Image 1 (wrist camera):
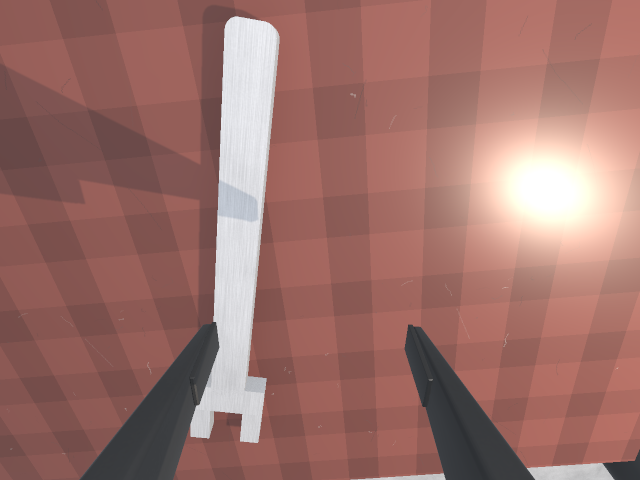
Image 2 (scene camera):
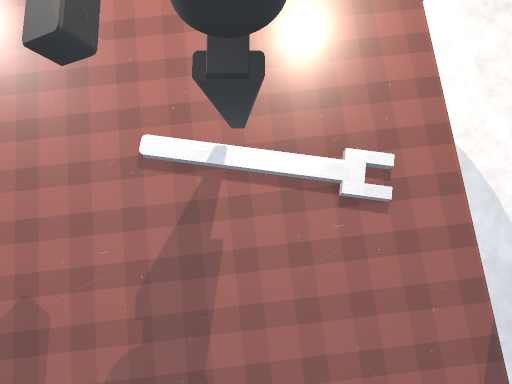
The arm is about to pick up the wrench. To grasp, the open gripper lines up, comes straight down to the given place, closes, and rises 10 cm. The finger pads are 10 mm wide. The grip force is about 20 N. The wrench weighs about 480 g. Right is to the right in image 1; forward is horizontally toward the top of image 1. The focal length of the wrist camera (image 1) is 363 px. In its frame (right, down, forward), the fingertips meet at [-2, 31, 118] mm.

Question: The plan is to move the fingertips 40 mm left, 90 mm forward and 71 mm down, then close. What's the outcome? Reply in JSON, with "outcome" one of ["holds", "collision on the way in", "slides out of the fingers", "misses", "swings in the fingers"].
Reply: {"outcome": "swings in the fingers"}

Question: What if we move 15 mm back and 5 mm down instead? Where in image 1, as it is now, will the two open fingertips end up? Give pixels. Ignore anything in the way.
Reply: [226, 359] and [398, 361]

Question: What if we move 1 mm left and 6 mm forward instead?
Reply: [213, 318] and [405, 320]

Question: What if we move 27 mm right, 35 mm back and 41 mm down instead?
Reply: [305, 334] and [435, 336]

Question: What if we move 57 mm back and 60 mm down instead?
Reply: [257, 345] and [370, 346]
